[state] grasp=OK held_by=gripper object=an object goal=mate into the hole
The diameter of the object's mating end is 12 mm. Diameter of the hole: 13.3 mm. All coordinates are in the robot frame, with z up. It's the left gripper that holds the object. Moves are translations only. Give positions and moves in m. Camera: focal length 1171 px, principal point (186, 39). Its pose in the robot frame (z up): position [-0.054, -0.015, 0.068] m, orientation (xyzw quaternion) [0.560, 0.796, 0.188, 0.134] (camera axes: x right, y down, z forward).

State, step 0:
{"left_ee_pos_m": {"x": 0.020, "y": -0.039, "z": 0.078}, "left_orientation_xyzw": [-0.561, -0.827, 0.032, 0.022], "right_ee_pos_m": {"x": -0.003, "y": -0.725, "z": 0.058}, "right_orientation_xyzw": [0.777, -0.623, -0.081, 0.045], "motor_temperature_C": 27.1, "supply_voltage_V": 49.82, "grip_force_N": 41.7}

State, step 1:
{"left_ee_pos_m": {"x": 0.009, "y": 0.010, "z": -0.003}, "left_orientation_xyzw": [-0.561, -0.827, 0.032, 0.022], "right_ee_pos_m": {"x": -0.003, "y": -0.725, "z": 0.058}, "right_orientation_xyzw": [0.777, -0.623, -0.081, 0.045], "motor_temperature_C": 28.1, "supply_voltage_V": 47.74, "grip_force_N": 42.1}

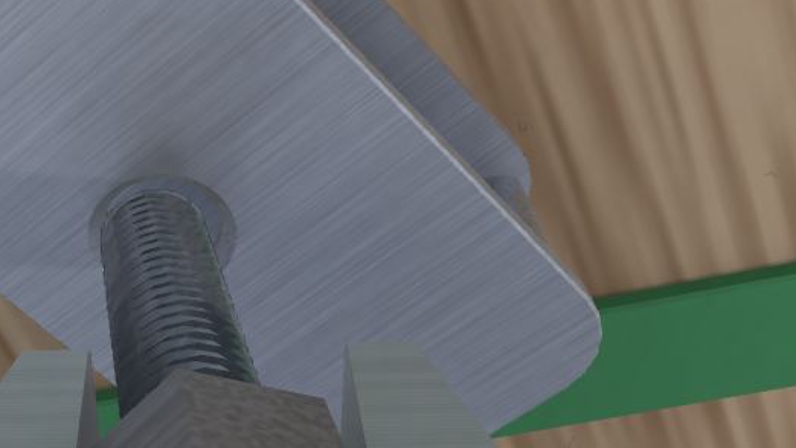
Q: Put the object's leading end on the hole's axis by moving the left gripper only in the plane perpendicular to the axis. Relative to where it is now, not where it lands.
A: {"x": 0.001, "y": 0.001, "z": 0.000}
